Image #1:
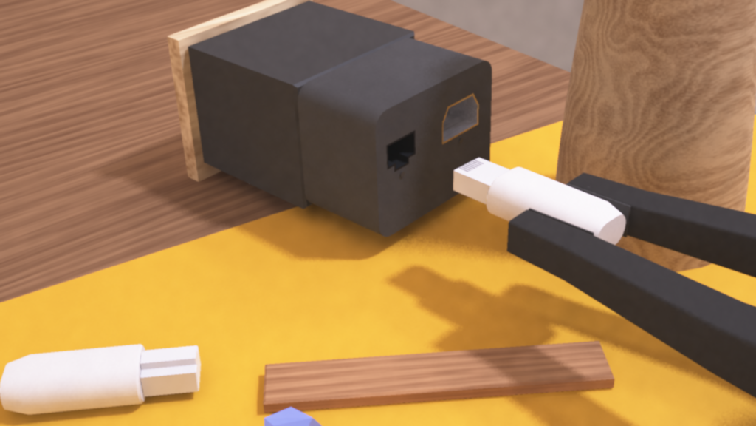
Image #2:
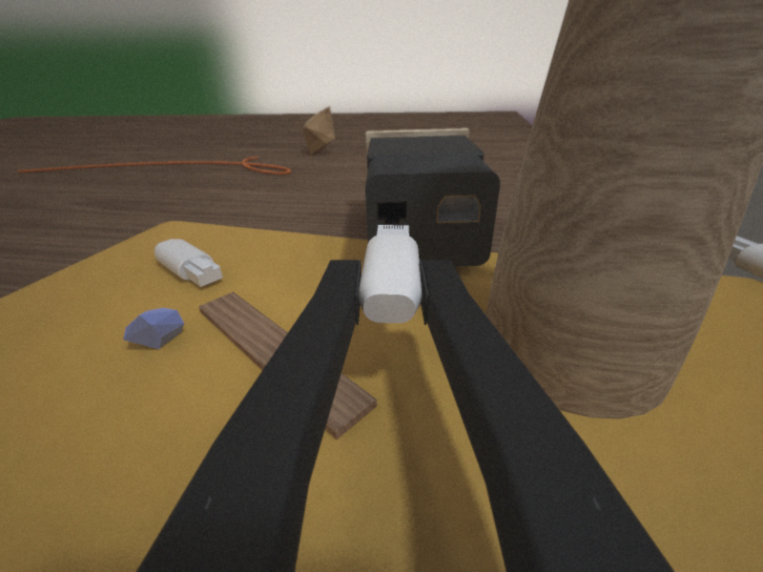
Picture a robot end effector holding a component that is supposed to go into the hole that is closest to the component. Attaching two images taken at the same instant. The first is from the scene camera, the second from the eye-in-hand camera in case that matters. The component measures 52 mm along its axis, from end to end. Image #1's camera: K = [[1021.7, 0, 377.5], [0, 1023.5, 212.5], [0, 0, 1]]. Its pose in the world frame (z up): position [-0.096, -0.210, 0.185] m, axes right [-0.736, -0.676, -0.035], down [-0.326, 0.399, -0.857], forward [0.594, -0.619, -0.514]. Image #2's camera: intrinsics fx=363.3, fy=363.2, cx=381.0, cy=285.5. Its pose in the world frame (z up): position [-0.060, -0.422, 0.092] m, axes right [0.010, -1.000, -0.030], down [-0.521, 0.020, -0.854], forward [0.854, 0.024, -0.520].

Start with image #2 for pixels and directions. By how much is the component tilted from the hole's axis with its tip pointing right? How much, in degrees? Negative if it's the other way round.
+2.2
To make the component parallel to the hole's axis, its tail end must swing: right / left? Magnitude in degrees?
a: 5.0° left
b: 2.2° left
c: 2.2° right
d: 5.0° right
c
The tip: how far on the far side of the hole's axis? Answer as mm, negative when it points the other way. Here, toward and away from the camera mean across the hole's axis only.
-0.3
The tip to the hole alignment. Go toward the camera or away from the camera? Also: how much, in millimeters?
0.3 mm away
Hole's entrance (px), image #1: (401, 149)
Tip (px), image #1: (465, 173)
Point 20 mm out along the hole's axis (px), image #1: (450, 168)
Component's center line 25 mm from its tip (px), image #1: (532, 201)
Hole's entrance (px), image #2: (391, 210)
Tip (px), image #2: (393, 232)
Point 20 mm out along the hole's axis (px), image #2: (392, 228)
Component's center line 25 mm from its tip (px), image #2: (391, 262)
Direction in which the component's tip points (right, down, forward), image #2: [0.05, -0.52, 0.85]
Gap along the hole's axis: 25.7 mm
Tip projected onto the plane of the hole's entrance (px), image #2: (392, 210)
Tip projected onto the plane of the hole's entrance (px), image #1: (401, 148)
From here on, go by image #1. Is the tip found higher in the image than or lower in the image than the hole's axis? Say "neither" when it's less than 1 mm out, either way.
neither
